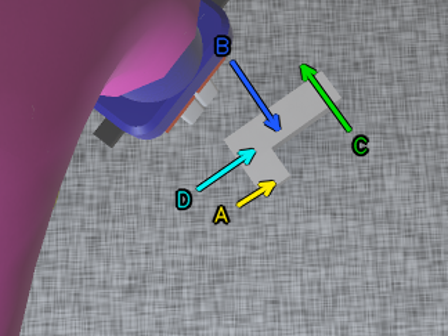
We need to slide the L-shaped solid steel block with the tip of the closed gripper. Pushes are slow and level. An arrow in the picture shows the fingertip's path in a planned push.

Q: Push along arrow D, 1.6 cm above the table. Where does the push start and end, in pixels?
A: From (198, 188) to (252, 151)

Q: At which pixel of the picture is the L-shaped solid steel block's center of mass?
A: (280, 132)

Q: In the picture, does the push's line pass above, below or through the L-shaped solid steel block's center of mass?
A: Through it

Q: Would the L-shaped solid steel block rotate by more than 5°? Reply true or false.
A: false
